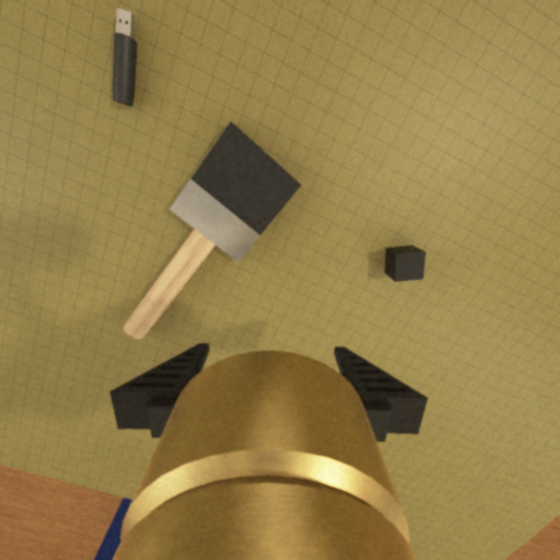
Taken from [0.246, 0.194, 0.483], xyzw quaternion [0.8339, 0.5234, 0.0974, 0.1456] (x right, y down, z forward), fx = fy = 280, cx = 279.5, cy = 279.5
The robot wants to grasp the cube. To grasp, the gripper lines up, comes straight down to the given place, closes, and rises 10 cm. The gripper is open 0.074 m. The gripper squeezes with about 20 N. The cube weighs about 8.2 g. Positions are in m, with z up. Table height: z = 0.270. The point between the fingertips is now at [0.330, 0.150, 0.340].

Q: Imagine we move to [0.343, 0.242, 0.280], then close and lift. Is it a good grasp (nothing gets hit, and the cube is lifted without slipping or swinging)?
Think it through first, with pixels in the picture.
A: Open fingertips: [341, 269] and [437, 272]
Their height above the table: 0.010 m
Way in: clear.
The fingers overlap it by 0.011 m from their tips.
Width at the pads: 0.020 m
Once gripped, the pads press on it head-on.
Weight: about 8.2 g
Center of mass: [403, 262], 0.007 m horizontally from the middle of where it's gripped
The pads can hold that.
Answer: Yes

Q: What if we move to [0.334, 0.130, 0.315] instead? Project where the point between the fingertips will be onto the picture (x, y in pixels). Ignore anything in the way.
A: [249, 342]

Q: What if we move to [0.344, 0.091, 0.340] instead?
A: [199, 398]
